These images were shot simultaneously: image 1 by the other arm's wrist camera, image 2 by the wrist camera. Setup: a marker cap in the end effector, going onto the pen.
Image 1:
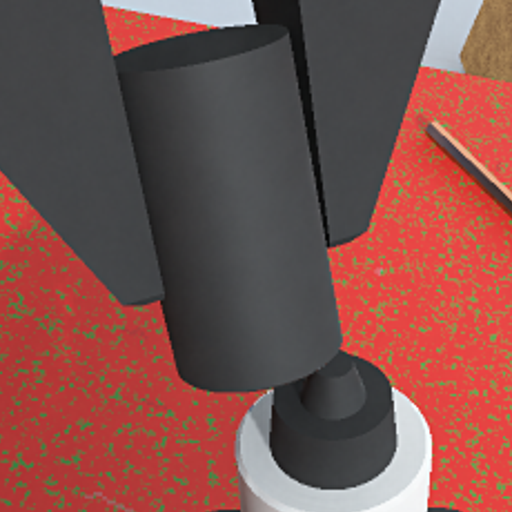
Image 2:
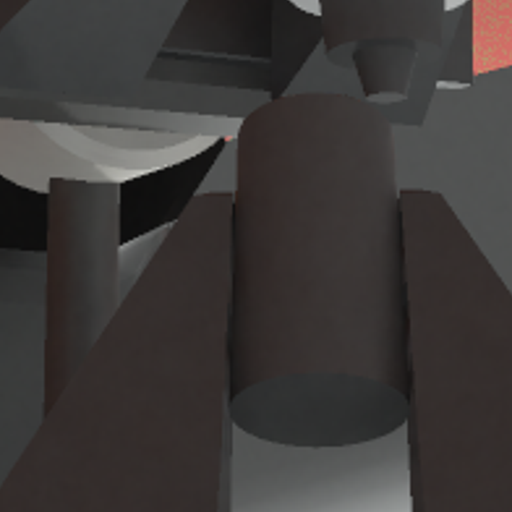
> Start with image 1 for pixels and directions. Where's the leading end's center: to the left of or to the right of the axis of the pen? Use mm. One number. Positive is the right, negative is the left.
-7.3

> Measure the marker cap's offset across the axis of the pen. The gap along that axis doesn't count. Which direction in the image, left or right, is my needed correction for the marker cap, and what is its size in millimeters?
Right, 7.3 mm

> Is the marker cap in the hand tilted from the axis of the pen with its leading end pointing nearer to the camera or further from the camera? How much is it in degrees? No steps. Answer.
20° nearer

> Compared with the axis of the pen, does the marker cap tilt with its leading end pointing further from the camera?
no

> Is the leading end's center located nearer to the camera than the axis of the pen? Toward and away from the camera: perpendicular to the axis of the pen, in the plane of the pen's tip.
yes

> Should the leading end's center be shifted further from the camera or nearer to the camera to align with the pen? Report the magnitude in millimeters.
2.5 mm further

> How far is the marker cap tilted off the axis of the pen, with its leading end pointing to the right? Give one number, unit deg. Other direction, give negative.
8

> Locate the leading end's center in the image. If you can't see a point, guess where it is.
[260, 353]

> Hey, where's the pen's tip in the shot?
[332, 363]

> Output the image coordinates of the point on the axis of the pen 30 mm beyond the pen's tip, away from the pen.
[330, 117]

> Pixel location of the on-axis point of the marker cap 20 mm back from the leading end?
[219, 161]

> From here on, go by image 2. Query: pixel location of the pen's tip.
[385, 97]

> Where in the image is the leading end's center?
[315, 136]

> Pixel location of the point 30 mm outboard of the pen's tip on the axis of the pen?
[397, 385]

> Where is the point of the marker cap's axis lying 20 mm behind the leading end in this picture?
[318, 306]

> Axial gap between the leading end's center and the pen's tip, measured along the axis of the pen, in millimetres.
4.3 mm

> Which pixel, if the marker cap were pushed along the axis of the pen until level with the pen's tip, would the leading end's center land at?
[314, 98]

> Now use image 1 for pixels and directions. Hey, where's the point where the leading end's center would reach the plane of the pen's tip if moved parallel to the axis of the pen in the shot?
[262, 383]
